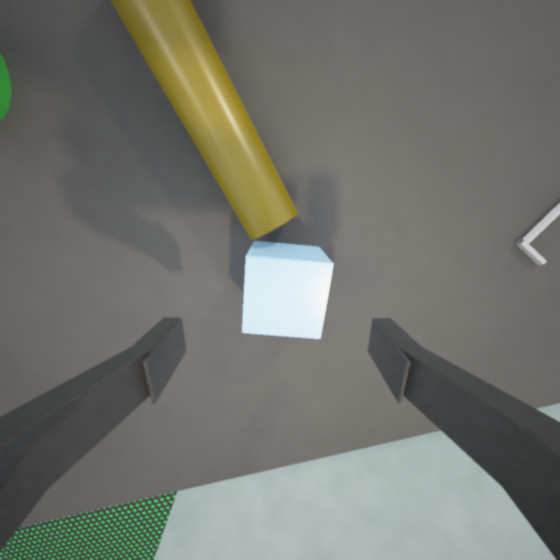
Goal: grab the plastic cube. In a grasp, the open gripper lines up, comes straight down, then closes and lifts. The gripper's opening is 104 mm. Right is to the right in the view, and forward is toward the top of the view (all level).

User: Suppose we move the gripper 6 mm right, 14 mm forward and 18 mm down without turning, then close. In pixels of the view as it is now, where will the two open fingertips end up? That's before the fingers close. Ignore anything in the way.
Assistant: [201, 298] and [370, 298]

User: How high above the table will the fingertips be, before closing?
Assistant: 47 mm

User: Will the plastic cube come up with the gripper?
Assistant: Yes.

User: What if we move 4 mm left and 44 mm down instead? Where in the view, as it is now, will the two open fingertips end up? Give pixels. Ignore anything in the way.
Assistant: [201, 302] and [342, 302]

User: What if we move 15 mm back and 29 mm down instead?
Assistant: [202, 330] and [351, 330]
